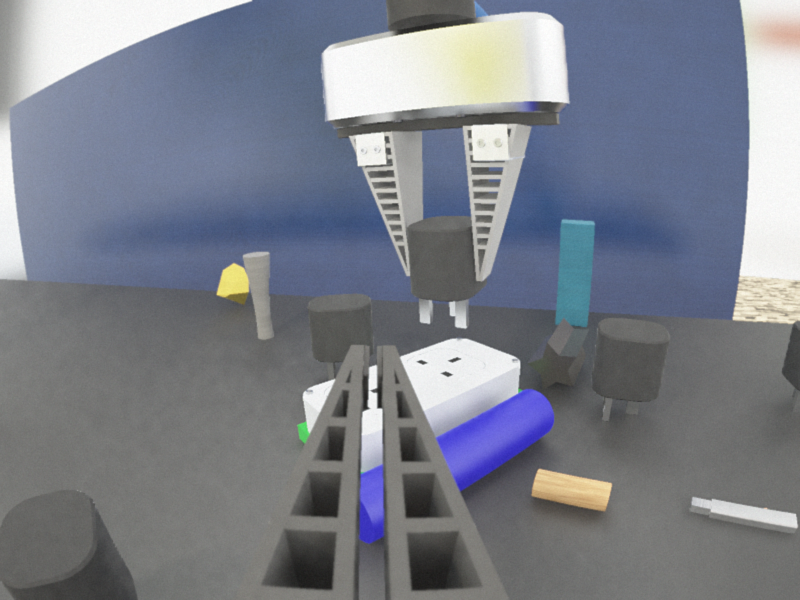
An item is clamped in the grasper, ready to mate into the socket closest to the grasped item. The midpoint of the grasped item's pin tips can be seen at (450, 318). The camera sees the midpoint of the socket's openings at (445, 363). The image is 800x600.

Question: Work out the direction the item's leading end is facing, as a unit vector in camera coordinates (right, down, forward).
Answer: [0.07, 0.94, 0.33]
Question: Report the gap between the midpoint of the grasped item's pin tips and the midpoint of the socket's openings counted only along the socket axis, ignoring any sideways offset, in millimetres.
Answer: 28.9
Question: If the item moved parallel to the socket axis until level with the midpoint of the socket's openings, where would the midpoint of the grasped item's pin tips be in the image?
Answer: (450, 363)
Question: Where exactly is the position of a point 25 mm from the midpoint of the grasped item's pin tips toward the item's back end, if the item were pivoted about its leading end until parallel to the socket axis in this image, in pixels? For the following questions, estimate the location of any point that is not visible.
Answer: (450, 276)
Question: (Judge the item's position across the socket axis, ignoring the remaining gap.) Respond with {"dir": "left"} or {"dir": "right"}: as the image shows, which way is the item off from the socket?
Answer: {"dir": "right"}
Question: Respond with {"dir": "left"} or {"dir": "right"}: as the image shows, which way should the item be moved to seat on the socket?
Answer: {"dir": "left"}
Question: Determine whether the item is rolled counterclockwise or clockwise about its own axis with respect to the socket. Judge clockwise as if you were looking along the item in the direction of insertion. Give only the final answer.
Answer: counterclockwise
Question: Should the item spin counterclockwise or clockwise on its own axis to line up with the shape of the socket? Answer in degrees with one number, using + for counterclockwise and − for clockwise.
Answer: -23.0
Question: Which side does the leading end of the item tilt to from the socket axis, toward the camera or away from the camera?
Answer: away
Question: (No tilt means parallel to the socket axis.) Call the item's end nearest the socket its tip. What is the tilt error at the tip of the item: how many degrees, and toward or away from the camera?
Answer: 2.4° away from the camera
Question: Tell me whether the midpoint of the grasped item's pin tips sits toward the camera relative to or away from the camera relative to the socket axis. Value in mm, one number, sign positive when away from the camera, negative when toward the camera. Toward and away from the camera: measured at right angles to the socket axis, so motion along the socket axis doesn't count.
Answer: -0.2
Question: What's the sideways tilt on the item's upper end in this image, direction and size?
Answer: Left, 2.1°
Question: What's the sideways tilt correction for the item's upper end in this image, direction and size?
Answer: Right, 2.1°
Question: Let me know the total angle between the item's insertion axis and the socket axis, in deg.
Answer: 3.2
